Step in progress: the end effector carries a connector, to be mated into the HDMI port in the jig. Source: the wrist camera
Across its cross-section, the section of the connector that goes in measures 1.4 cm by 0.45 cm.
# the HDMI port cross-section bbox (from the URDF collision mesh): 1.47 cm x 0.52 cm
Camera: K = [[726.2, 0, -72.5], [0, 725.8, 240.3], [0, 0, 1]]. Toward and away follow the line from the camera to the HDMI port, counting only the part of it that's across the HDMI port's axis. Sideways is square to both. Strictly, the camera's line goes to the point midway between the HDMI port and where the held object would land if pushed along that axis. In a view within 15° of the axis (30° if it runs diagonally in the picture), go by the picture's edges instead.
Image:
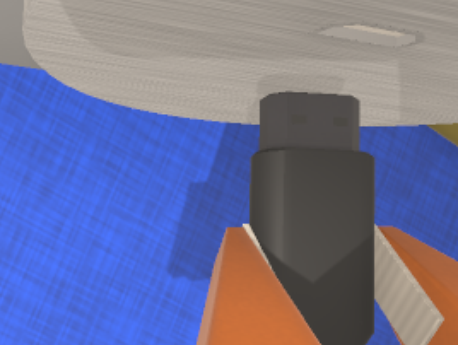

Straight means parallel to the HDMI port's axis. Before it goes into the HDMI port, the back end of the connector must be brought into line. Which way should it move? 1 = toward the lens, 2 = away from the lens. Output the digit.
2
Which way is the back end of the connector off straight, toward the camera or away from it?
Toward the camera, by 2°.
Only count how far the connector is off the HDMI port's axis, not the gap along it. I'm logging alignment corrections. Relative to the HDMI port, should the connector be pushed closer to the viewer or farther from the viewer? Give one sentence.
It should be pushed closer to the viewer.
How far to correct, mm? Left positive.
-7.4 mm
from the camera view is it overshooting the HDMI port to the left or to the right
to the left
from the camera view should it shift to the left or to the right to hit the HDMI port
to the right
